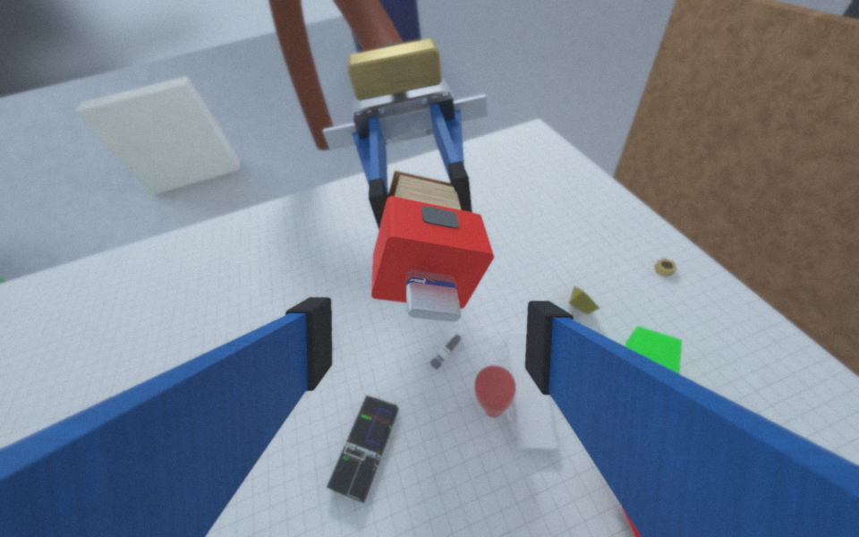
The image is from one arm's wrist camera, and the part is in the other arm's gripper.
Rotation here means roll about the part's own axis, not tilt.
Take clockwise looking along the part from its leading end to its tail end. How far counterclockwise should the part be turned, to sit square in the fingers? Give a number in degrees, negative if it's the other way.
+26
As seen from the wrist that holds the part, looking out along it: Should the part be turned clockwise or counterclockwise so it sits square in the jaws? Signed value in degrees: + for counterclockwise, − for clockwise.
-26
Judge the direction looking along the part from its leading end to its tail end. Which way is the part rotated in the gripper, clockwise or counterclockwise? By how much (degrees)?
clockwise, 26°
